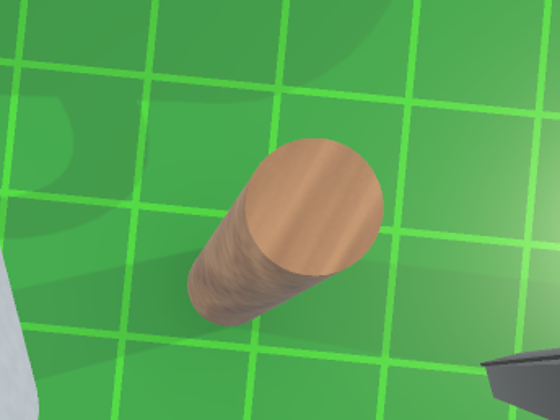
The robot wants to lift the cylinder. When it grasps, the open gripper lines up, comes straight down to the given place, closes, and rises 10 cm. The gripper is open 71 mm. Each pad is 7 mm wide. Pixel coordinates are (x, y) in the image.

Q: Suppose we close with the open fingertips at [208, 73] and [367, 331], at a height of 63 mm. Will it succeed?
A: Yes
